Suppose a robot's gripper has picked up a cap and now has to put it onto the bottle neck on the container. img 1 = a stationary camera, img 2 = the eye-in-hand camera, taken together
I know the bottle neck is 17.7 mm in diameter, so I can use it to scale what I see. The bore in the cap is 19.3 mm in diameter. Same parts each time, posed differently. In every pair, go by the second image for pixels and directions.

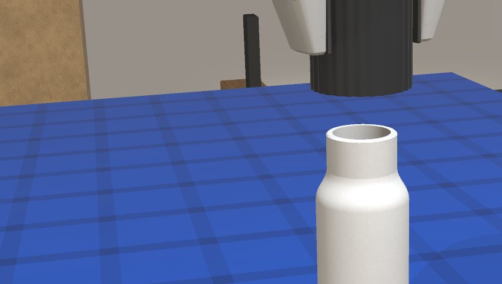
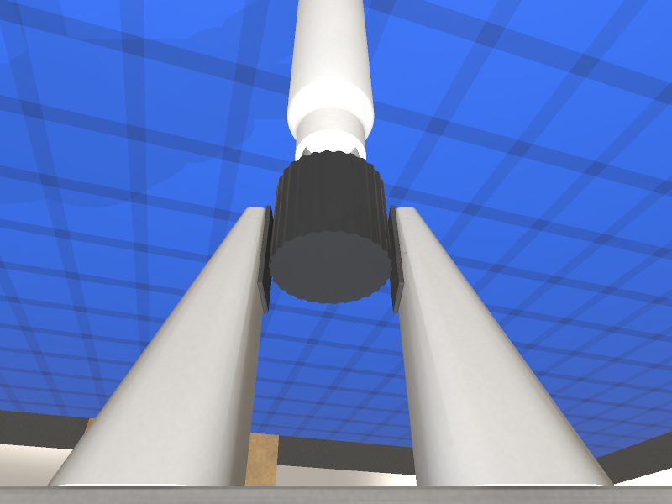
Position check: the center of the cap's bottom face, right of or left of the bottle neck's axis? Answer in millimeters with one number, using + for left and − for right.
0.0
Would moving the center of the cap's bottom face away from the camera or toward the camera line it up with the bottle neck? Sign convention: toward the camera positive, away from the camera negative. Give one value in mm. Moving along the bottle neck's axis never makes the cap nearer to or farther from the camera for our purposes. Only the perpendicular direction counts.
0.0
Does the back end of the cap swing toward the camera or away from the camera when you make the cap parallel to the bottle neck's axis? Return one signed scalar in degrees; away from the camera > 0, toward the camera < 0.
0
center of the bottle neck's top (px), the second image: (330,159)

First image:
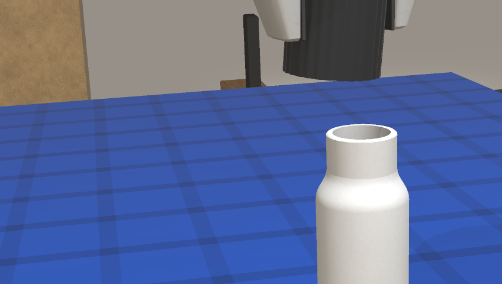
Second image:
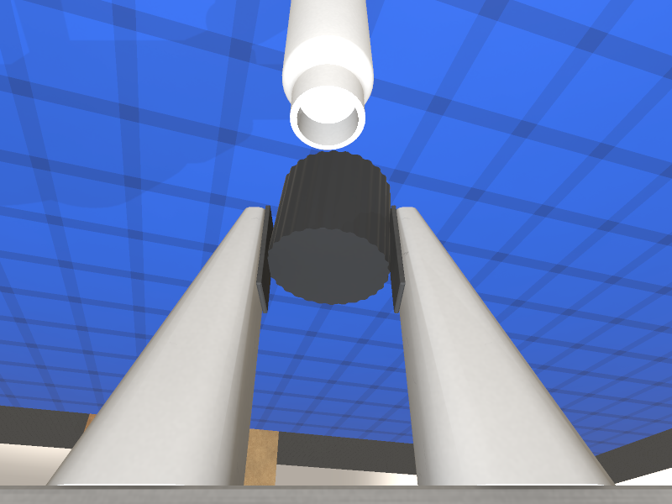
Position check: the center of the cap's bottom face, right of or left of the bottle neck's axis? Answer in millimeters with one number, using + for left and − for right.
-2.1
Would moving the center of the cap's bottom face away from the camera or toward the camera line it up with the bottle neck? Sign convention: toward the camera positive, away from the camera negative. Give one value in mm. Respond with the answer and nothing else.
10.2
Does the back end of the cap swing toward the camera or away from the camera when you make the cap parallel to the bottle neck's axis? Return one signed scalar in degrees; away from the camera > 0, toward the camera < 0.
2
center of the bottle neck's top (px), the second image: (327,120)

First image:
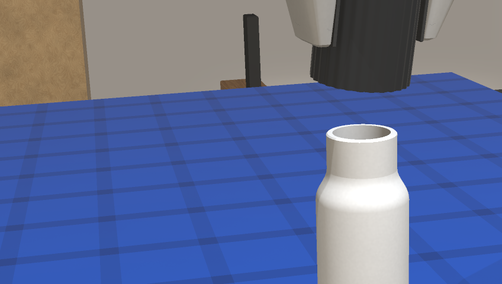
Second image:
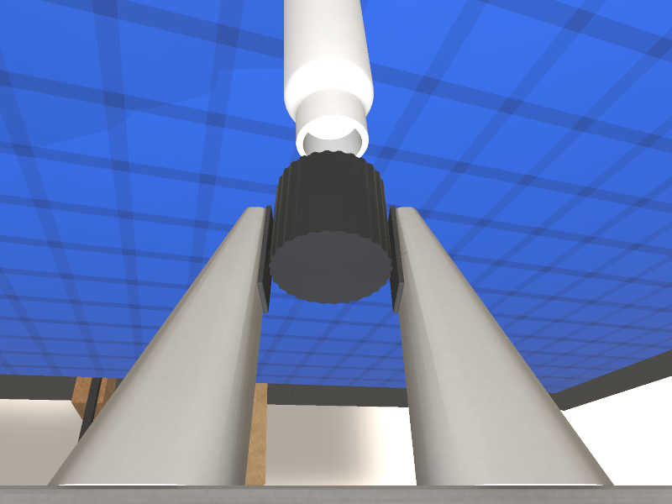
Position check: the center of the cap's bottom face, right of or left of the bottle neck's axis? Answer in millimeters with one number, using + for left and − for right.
1.3
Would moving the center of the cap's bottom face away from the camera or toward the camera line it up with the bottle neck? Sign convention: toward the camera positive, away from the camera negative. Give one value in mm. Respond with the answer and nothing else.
2.1
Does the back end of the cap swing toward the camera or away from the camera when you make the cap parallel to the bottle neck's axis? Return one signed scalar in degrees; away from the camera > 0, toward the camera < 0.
7
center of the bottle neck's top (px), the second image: (332,144)

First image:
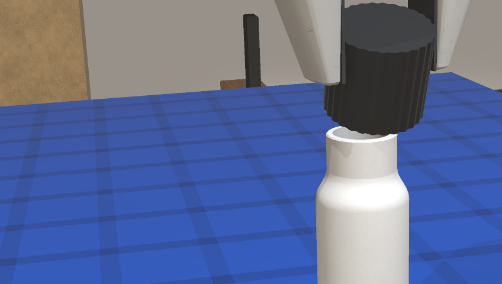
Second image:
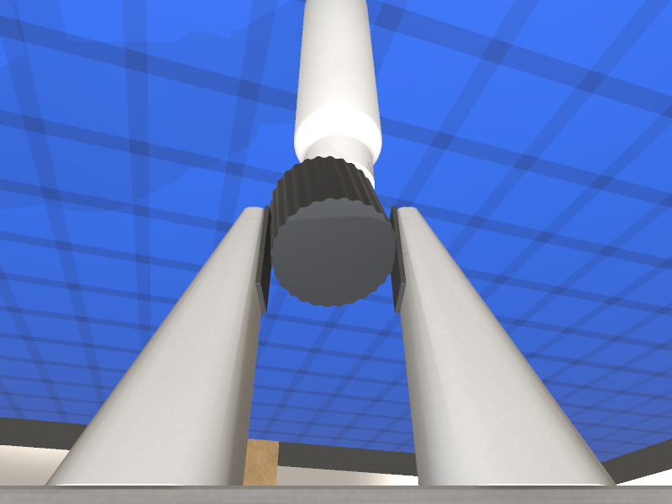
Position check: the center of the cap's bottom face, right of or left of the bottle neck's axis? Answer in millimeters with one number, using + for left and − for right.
3.7
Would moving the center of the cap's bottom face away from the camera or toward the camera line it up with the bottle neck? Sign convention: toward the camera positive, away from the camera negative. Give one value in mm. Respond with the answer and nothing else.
0.1
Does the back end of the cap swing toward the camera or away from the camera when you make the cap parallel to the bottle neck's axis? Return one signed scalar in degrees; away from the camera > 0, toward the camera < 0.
20
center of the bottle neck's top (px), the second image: (338,188)

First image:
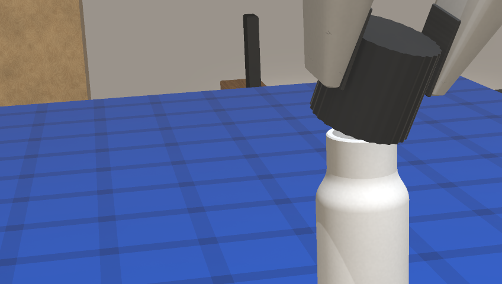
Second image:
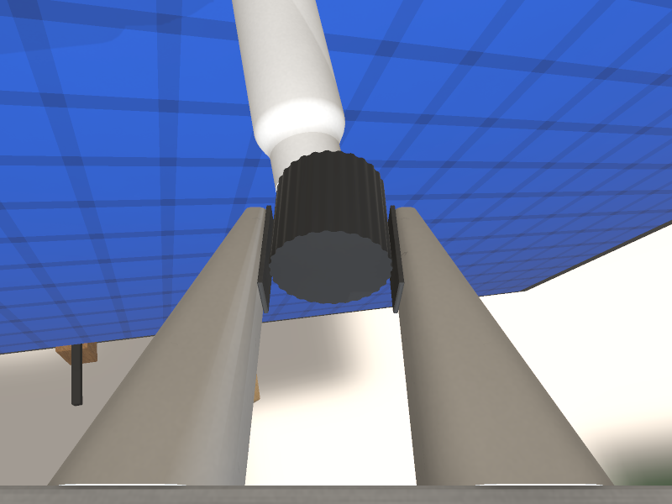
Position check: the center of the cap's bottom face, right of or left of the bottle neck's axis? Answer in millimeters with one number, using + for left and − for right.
-4.0
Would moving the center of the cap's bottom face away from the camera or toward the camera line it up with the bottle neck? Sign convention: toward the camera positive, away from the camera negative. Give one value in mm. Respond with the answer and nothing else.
-3.7
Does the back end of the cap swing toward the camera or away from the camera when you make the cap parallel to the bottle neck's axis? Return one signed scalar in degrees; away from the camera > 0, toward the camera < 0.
19
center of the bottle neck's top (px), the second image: (312,186)

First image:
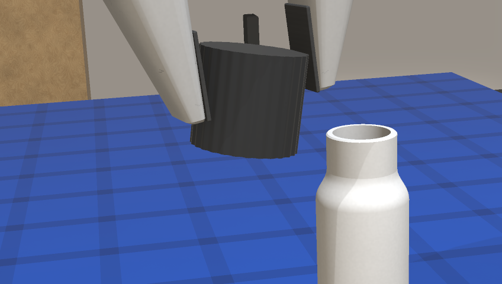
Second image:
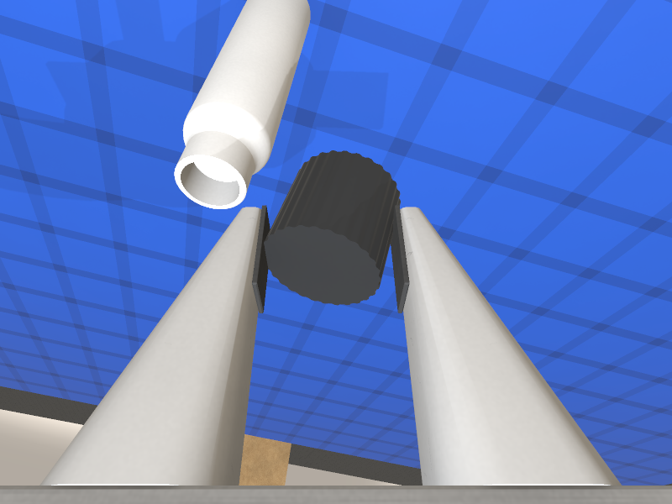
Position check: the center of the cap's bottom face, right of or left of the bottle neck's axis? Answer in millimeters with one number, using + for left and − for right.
-31.8
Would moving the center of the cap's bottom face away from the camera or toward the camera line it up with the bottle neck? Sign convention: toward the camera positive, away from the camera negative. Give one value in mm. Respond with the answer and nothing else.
-11.4
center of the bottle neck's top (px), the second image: (210,184)
